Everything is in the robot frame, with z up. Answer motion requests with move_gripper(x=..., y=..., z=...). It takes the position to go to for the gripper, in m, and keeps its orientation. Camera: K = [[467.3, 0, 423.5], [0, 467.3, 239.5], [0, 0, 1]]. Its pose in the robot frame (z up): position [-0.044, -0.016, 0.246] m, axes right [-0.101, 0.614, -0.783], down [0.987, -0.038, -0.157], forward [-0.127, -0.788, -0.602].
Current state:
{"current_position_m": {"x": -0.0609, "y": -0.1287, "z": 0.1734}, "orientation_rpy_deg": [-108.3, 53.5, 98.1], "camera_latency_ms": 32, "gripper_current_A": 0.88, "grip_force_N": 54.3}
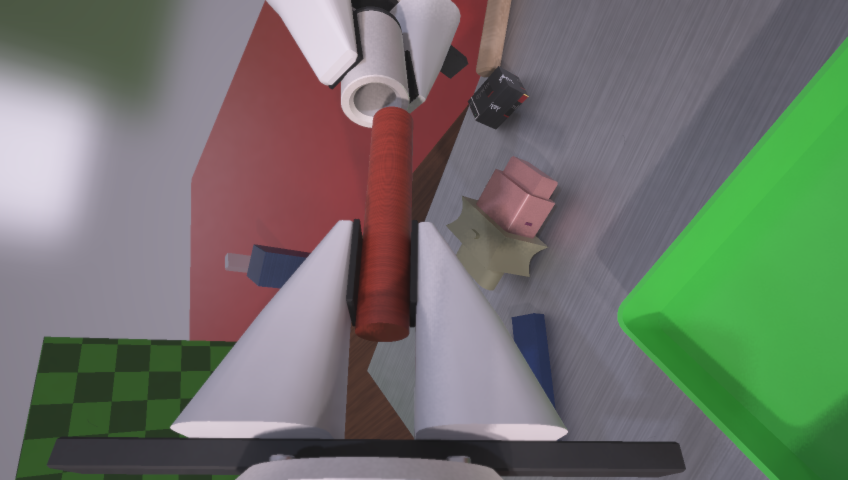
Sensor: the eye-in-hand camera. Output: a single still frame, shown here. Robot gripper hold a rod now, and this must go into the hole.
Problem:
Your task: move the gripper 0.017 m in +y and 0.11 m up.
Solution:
move_gripper(x=-0.0609, y=-0.1117, z=0.2834)

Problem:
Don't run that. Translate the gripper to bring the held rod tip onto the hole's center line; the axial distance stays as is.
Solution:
move_gripper(x=-0.0599, y=-0.1319, z=0.1779)
